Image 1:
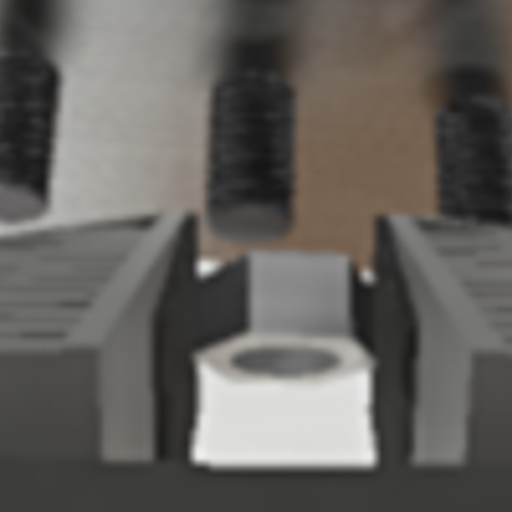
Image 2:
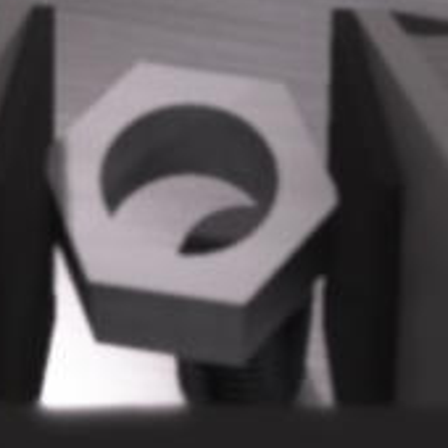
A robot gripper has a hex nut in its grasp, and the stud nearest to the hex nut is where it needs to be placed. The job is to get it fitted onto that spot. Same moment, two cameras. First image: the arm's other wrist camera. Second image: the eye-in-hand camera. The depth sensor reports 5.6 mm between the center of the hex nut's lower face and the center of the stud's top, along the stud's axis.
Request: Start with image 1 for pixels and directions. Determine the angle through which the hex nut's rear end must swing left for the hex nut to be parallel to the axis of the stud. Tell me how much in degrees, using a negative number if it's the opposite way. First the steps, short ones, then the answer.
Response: Leading end at [286, 281]
10 mm back along its center line: [285, 401]
If it were straight, that would be at [285, 401]
The difference has a component of 0.8 px right
At about 12.94 px/mm, that's 0.8 / 12.94 = 0.1 mm
Its rear end leans asin(0.1 / 10) = 1° that way, so its leading end points left
Answer: +1
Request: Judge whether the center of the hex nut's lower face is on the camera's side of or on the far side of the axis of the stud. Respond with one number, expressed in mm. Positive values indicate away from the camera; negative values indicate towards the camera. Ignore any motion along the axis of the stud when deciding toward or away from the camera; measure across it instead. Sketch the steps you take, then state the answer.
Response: Image 1: leading end at [286, 281], stud at [249, 227]
Image 2: leading end at [189, 247], stud at [246, 263]
Let g be the gap along the axis, d the offset away from image 1's camera, and s the offset to the right in image 1
s ≈ 3.1 mm
In image 1 it looks 4.2 mm out along the axis: 0.92 g + 0.39 d - 0.01 s = 4.2
In image 2 it looks 0.6 mm out along the axis: 0.5 g + 0.87 d - 0.04 s = 0.6
Solving: g = 5.6 mm, d = -2.4 mm
Answer: -2.4
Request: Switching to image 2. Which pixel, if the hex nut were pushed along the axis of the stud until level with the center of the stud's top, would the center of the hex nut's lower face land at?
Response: [188, 300]
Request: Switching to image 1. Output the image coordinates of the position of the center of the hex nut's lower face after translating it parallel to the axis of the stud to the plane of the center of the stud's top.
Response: [287, 216]
